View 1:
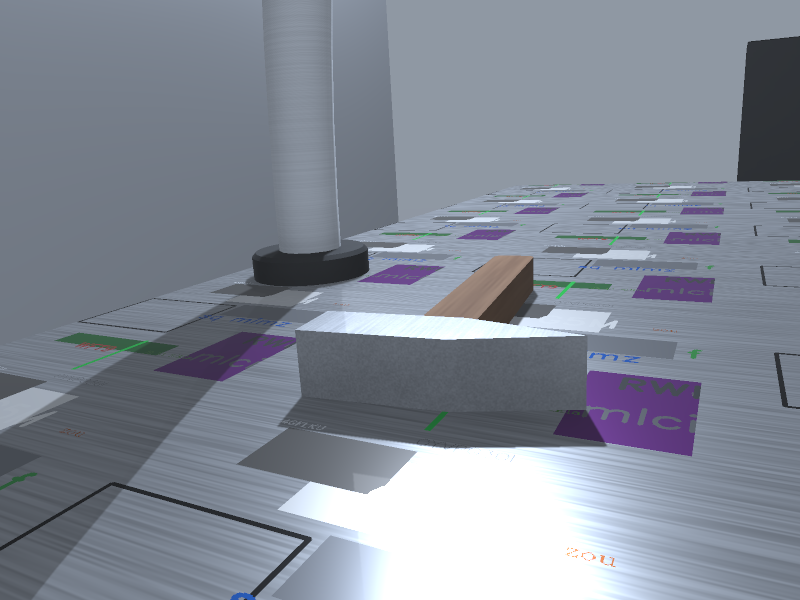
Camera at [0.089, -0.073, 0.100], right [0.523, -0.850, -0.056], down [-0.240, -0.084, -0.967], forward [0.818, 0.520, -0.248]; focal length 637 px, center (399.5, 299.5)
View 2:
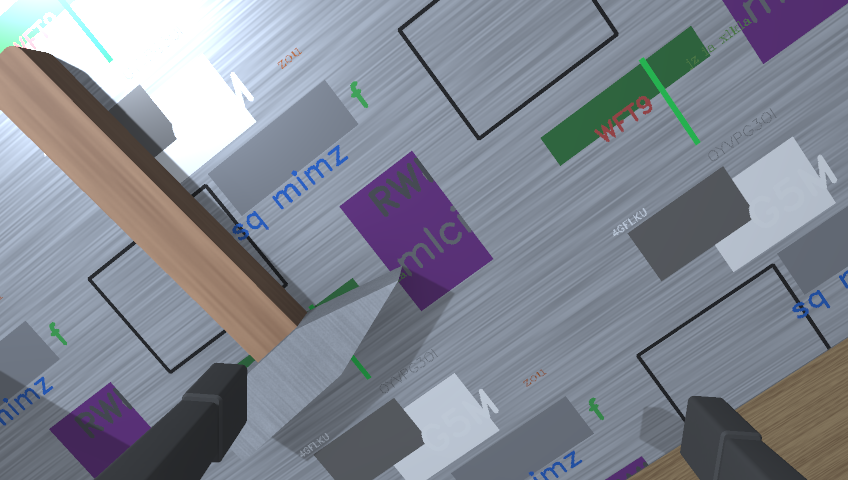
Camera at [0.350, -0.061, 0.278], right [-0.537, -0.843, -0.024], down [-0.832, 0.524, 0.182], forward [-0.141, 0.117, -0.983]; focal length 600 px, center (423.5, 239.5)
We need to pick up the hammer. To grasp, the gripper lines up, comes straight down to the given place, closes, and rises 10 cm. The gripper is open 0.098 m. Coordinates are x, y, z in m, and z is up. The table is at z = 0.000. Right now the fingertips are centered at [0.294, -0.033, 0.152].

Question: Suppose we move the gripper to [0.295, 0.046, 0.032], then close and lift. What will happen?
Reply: The fingers miss it, and close on air.
